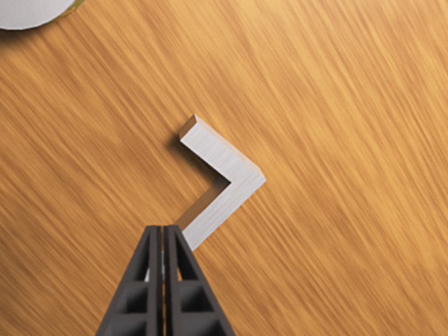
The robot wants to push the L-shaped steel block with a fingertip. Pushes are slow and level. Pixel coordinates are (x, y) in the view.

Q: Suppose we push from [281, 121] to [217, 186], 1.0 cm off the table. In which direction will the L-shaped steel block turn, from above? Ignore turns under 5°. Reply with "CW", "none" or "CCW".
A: none
